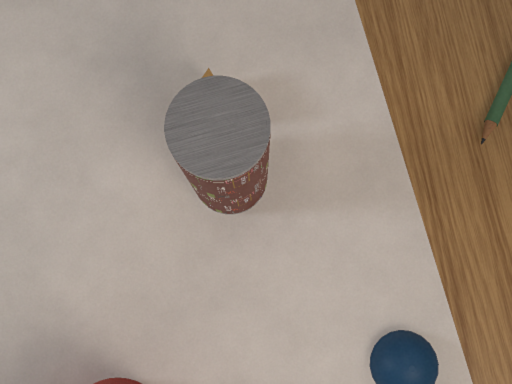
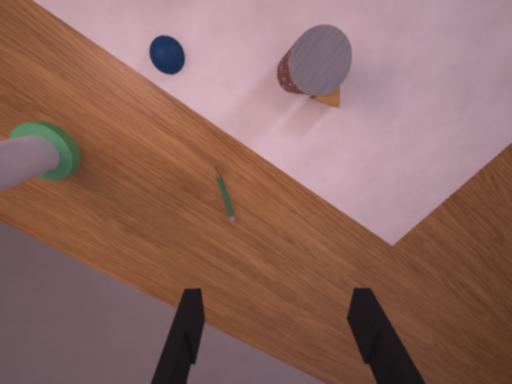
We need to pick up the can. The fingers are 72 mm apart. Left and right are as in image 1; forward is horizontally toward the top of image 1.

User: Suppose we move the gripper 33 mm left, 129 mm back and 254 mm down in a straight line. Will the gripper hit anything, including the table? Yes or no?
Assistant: No
